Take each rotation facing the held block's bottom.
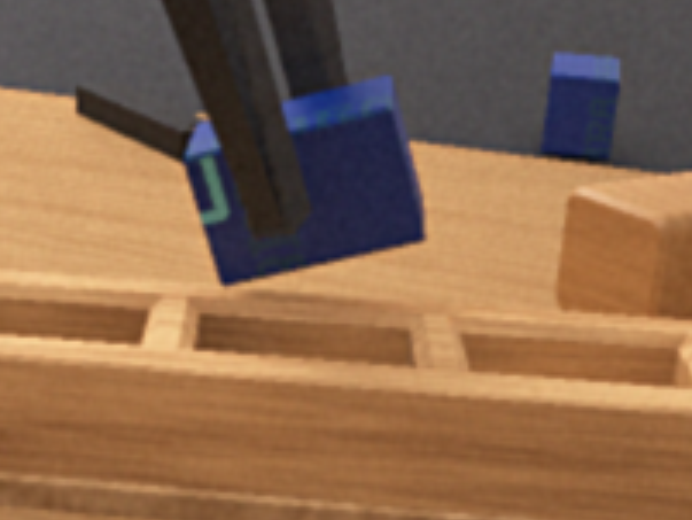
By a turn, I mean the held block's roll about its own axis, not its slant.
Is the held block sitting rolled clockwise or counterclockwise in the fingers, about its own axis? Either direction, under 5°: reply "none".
clockwise

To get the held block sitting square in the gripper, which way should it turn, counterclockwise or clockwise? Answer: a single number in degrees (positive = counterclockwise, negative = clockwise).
15
